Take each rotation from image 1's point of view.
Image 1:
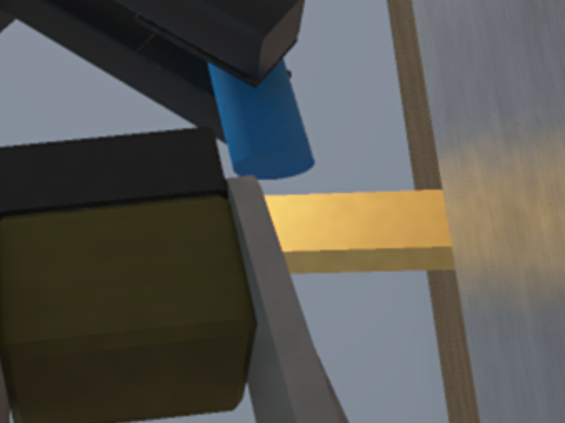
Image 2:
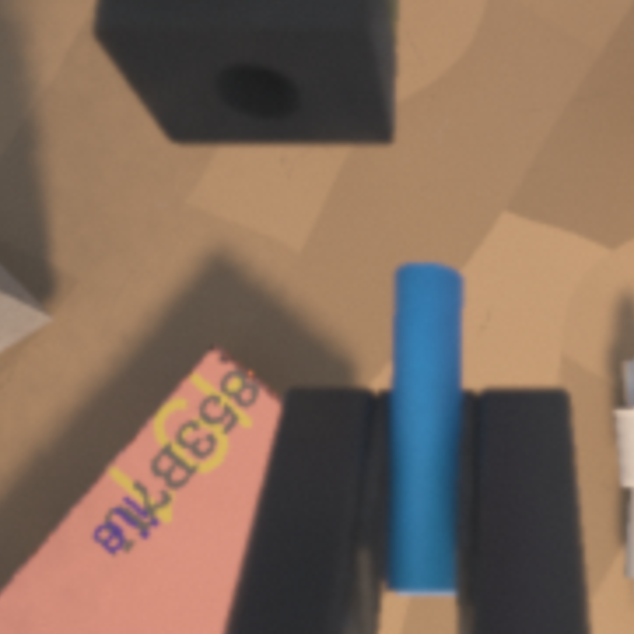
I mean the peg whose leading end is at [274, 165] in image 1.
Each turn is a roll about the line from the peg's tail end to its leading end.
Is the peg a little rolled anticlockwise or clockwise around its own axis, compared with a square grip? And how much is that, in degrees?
6° clockwise

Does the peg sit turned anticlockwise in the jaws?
no
